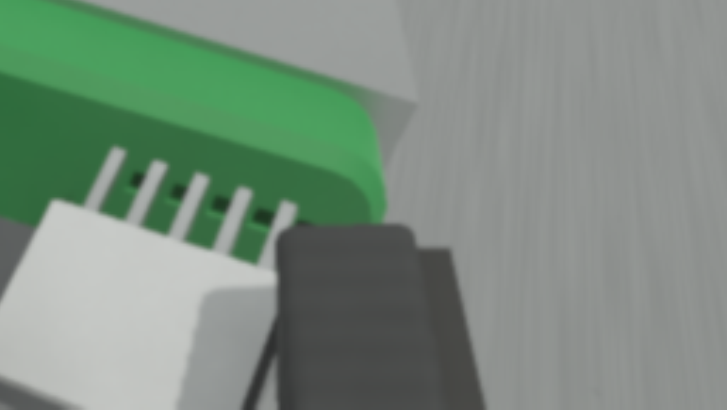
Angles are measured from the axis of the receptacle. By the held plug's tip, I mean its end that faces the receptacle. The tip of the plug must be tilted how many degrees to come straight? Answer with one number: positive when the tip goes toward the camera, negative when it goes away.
-19°
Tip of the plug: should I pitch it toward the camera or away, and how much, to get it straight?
Away, 19°
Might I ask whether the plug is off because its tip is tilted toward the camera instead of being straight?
Yes
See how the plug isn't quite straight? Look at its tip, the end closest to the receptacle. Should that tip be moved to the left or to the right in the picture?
Left
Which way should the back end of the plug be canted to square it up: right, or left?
It should be canted right.
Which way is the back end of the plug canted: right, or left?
It's canted left.
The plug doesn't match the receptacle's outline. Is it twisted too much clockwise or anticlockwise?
anticlockwise
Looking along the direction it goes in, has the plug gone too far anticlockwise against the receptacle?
Yes
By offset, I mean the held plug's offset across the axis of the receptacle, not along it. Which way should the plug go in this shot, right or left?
It should go right.
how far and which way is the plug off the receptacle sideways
2 mm left
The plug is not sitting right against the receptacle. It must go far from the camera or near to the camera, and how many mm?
Far from the camera, by 6 mm.
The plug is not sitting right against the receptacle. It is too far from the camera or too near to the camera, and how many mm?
Too near to the camera, by 6 mm.
